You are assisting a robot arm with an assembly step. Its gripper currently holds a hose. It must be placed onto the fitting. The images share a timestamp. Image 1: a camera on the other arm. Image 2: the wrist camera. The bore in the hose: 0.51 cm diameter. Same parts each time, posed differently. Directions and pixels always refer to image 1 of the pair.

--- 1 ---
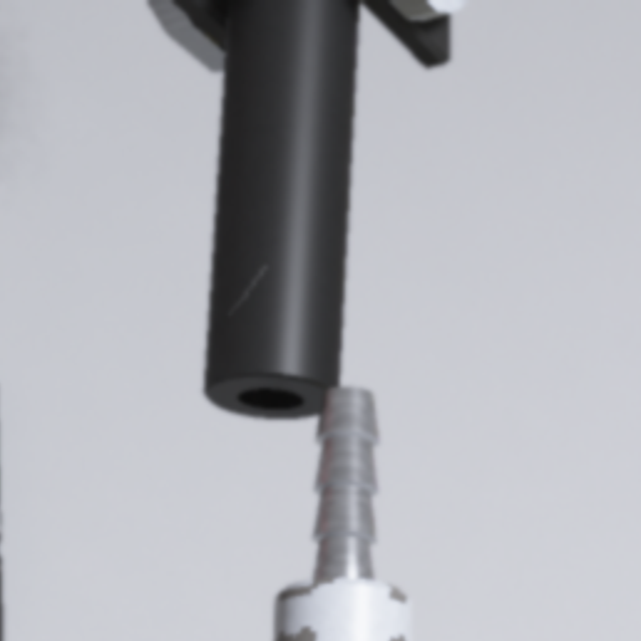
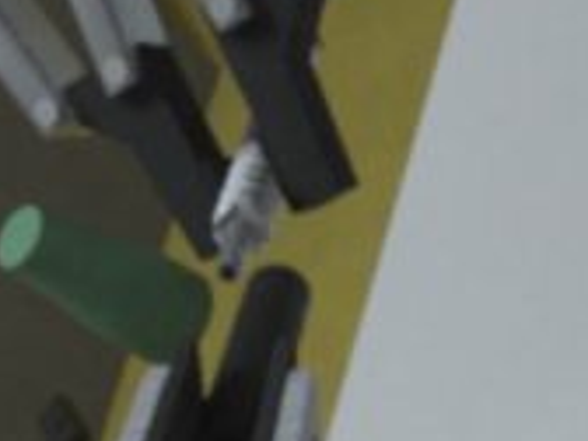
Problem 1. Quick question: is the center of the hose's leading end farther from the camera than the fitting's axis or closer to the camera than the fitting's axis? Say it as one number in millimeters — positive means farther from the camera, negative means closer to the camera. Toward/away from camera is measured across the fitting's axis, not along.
6.0

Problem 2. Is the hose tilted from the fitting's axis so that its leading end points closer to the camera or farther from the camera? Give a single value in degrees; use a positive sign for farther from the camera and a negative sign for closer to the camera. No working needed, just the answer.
0.9

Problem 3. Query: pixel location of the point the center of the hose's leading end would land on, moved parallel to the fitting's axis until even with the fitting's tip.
[270, 420]

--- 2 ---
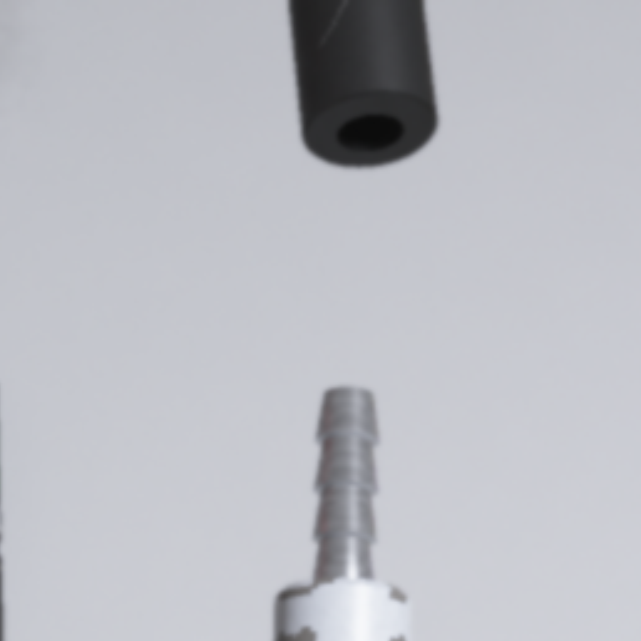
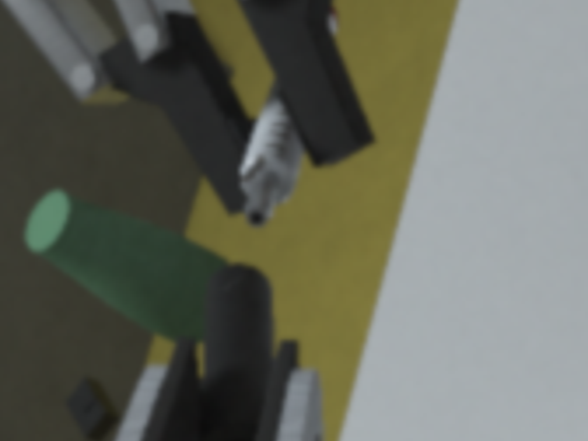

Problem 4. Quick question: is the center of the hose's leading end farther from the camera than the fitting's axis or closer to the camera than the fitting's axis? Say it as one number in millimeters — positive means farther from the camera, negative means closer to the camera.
1.8

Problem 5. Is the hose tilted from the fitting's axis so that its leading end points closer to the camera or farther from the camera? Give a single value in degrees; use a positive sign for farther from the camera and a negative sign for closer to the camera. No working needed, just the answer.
-4.5

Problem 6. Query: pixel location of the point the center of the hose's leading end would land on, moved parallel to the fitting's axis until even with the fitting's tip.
[363, 404]
